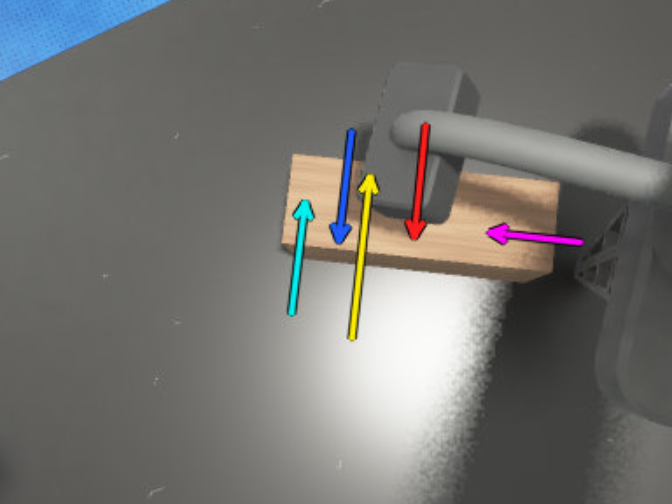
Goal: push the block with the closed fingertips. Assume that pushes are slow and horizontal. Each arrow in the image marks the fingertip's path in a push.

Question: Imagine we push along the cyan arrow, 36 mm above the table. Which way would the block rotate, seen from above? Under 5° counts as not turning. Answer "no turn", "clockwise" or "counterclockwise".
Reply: clockwise
